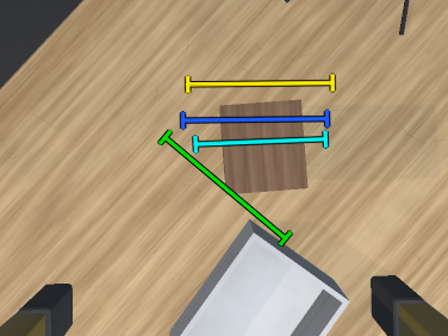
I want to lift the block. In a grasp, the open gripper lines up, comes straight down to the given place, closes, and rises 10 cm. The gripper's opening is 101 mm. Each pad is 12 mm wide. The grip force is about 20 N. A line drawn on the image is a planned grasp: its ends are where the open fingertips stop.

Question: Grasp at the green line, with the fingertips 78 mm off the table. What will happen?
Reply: It slips out as the fingers close.
